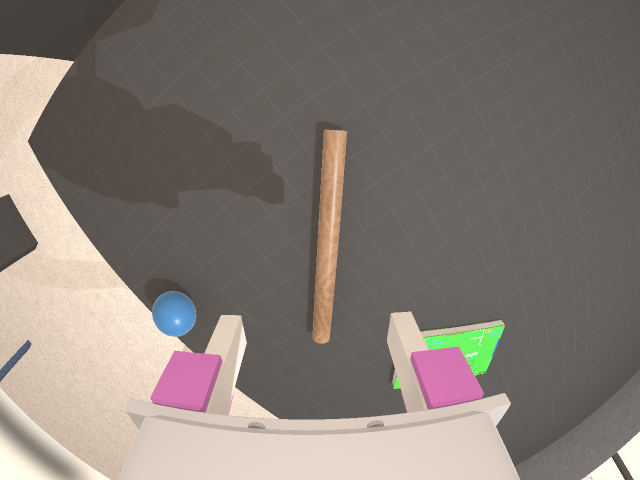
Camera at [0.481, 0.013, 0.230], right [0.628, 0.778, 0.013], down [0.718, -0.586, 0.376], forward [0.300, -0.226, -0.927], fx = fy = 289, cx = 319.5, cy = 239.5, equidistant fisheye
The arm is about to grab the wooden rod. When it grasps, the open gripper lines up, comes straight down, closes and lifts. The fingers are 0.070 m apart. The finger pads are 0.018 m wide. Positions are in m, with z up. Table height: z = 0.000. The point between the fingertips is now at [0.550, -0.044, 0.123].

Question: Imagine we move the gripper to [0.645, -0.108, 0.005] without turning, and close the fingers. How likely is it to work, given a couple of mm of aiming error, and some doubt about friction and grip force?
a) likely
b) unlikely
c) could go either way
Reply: c

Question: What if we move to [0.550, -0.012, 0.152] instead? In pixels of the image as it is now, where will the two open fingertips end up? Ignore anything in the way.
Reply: [286, 340] and [468, 328]

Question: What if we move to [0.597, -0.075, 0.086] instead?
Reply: [273, 356] and [373, 354]

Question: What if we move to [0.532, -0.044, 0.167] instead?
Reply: [182, 373] and [386, 377]

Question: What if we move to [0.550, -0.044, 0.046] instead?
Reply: [267, 260] and [365, 258]
